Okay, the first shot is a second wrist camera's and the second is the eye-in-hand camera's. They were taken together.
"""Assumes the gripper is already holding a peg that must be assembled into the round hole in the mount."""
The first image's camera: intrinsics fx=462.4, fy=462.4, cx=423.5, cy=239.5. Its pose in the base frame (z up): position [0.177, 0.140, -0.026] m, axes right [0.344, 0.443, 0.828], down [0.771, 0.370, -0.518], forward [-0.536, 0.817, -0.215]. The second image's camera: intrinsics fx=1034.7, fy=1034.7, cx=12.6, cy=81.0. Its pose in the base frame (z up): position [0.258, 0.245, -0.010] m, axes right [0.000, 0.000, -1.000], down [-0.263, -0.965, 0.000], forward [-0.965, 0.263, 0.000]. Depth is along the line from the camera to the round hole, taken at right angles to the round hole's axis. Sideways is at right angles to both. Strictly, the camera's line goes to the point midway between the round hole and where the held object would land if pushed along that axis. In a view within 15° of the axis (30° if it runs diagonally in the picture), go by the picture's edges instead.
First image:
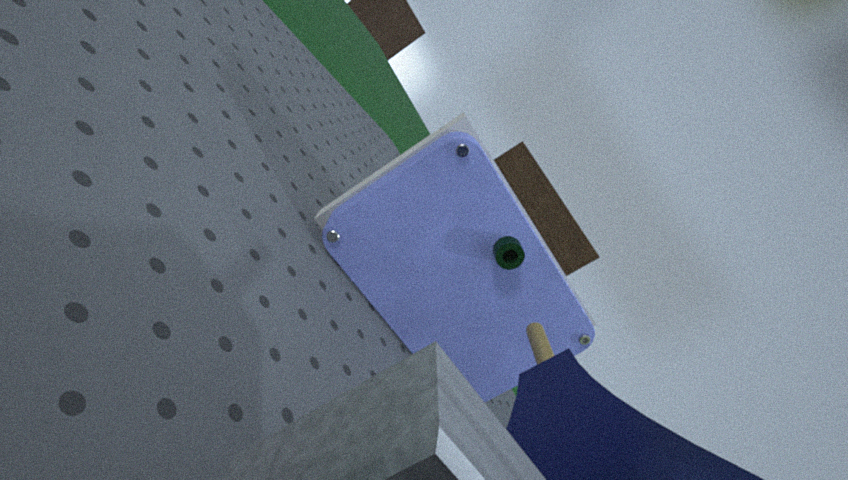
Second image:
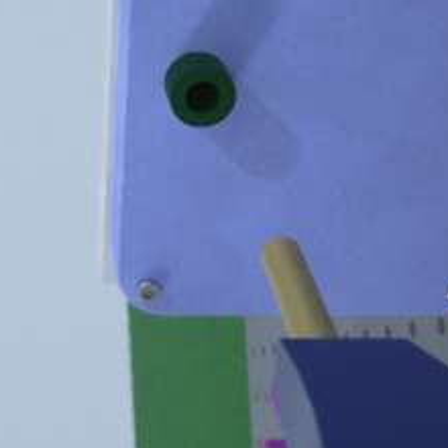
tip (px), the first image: (534, 329)
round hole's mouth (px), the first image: (510, 256)
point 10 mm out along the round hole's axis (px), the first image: (515, 269)
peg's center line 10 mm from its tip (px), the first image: (542, 351)
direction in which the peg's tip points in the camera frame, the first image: [0.03, -0.34, 0.94]
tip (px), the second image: (280, 252)
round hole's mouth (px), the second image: (203, 97)
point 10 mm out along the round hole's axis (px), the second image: (215, 125)
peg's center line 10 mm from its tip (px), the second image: (302, 308)
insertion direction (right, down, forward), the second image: [0.00, -0.38, 0.92]
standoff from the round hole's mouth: 4.33 cm
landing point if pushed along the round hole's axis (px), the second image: (211, 98)
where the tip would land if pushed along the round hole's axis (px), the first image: (506, 258)

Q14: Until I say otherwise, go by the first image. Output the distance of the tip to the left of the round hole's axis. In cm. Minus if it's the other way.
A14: 0.14

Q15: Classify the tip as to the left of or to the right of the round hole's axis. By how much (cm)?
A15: 0.14 cm left

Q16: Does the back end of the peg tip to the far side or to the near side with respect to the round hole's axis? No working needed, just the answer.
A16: near side

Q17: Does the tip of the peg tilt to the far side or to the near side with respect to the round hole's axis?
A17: far side

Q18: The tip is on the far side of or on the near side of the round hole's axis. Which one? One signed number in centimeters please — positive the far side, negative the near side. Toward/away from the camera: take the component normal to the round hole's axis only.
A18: 0.00

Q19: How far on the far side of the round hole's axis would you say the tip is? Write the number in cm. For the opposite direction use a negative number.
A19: 0.00

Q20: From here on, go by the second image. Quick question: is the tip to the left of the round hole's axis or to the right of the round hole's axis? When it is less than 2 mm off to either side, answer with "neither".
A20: neither
